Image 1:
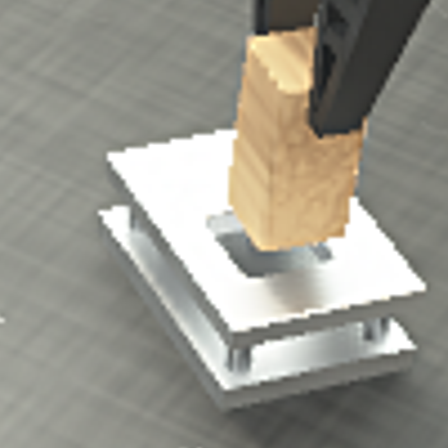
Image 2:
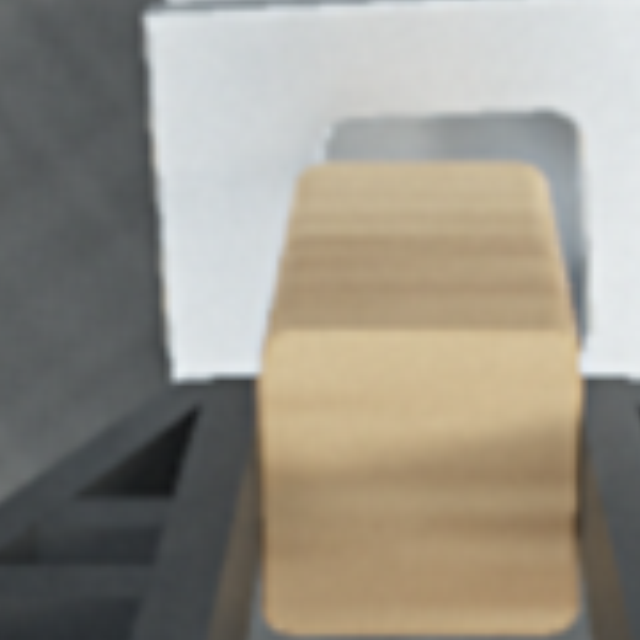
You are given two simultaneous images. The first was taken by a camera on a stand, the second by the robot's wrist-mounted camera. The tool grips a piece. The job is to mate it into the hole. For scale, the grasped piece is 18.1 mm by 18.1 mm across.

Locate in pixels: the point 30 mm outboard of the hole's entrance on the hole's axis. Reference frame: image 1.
x=289, y=110
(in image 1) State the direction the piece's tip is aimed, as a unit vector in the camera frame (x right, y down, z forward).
[-0.05, 0.78, 0.62]
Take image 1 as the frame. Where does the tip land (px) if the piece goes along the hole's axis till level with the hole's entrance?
x=280, y=246
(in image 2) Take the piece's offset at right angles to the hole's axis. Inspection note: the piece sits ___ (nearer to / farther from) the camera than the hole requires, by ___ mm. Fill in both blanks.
Farther from, 1.0 mm
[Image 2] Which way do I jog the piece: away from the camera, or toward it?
toward
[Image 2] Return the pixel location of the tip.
x=419, y=284
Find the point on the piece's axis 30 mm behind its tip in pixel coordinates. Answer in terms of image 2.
x=419, y=442
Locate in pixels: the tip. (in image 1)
x=285, y=217
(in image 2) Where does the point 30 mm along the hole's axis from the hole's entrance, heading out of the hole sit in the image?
x=464, y=383
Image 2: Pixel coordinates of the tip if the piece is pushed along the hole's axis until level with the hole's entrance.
x=419, y=255
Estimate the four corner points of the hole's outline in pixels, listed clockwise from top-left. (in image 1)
x=200, y=217, x=291, y=198, x=338, y=259, x=246, y=279
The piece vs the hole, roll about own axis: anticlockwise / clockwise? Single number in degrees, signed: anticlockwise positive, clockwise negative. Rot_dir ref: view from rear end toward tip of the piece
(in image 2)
-3
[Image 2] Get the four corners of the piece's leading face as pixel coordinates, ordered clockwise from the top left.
x=292, y=162, x=547, y=162, x=544, y=404, x=295, y=404
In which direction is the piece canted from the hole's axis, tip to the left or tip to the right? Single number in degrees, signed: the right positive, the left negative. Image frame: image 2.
0
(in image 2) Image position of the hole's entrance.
x=457, y=242
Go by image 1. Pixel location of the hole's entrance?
x=269, y=238
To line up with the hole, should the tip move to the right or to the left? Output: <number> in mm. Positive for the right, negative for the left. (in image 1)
-2.3
